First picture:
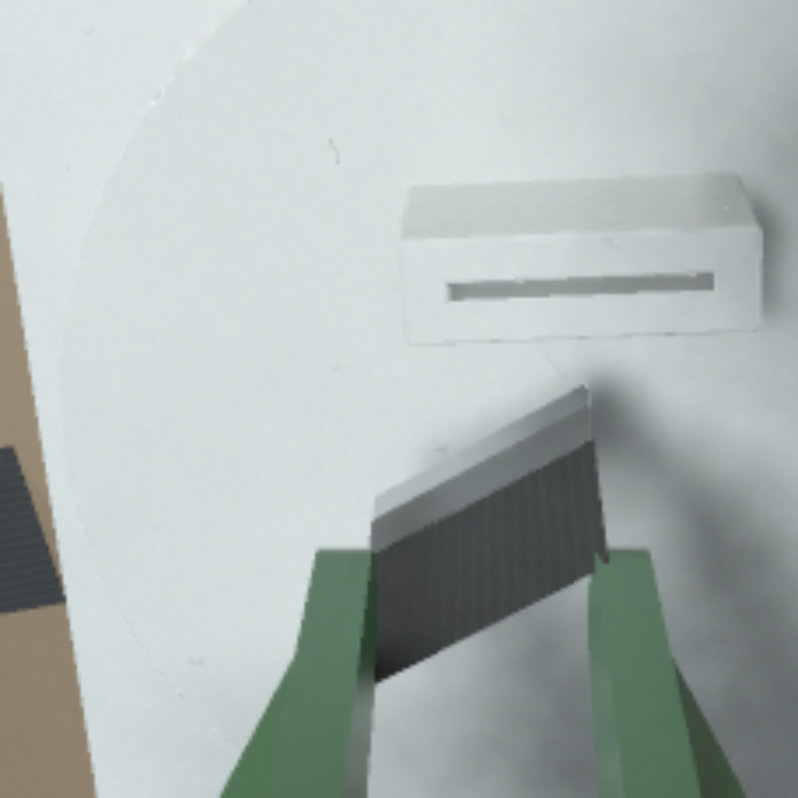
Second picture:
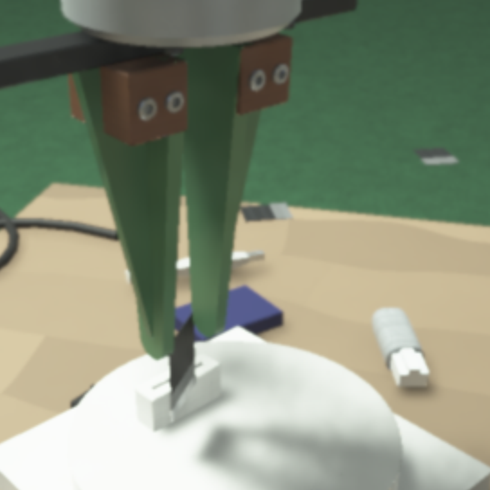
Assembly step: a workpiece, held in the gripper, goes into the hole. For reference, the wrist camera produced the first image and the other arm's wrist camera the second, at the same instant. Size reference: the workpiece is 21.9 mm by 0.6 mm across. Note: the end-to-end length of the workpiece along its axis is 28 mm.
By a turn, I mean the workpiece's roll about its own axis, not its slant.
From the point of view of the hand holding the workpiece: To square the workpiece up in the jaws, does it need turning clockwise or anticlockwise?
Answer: clockwise

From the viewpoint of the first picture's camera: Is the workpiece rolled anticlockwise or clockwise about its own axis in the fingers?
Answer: anticlockwise

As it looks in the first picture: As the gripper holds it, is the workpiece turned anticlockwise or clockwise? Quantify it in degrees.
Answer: 31.3° anticlockwise

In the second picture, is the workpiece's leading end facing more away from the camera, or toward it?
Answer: away
